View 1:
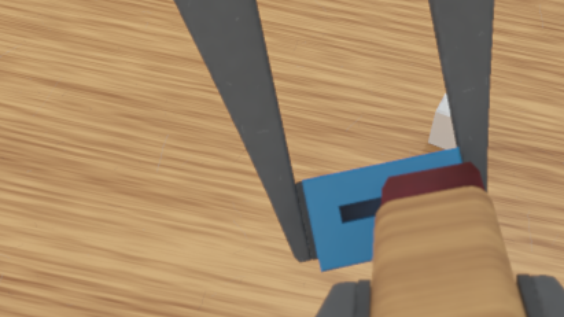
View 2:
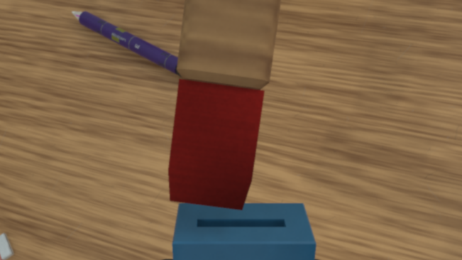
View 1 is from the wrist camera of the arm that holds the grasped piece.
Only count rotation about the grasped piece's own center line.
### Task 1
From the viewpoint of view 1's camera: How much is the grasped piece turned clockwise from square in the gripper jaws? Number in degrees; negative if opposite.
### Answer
-9
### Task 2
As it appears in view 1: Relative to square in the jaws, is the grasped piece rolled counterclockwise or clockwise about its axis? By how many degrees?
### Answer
9° counterclockwise
